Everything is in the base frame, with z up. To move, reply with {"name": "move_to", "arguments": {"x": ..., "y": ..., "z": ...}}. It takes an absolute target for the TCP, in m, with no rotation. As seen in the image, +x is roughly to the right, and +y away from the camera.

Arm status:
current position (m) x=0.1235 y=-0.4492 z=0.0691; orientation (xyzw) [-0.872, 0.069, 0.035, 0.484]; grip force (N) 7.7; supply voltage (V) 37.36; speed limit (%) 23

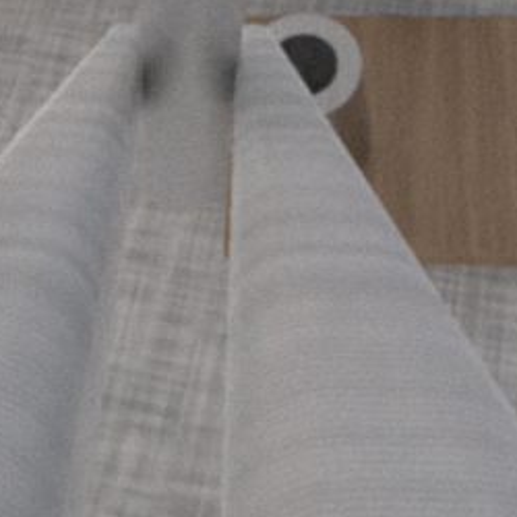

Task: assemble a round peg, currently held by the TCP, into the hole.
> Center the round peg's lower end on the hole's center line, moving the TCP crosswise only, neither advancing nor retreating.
{"name": "move_to", "arguments": {"x": 0.1376, "y": -0.4272, "z": 0.0691}}

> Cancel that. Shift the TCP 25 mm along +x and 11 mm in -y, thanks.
{"name": "move_to", "arguments": {"x": 0.1485, "y": -0.4602, "z": 0.0691}}
